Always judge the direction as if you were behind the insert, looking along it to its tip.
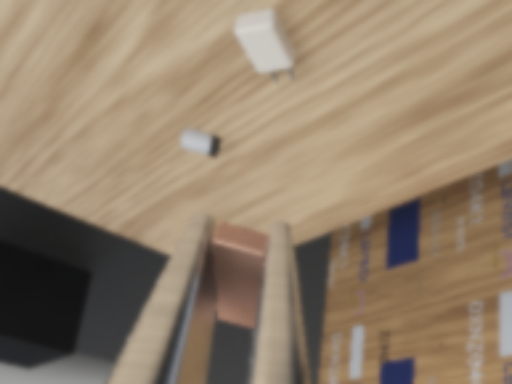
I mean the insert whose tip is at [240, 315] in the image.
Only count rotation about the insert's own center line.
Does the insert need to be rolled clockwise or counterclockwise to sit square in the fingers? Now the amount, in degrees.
9° counterclockwise

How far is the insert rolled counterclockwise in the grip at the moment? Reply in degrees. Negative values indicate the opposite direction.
-9

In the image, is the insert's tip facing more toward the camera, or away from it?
Away
